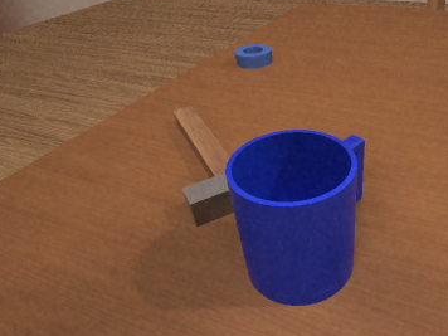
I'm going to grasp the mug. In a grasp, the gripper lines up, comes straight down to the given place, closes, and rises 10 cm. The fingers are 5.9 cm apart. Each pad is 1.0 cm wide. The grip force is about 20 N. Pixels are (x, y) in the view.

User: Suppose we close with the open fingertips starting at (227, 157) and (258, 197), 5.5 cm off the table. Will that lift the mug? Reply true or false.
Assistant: true
